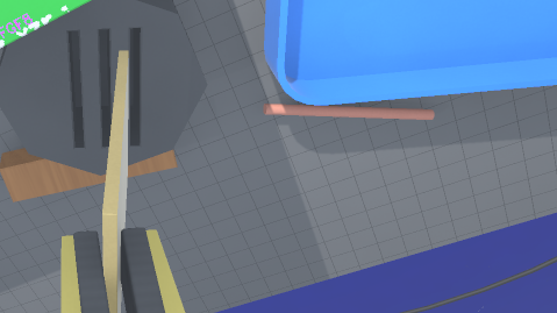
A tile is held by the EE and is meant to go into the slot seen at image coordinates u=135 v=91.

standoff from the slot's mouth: 14.8 mm
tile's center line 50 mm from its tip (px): (115, 223)
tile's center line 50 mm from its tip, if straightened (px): (137, 224)
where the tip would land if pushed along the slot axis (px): (120, 91)
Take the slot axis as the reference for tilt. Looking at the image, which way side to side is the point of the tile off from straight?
Right
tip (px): (123, 115)
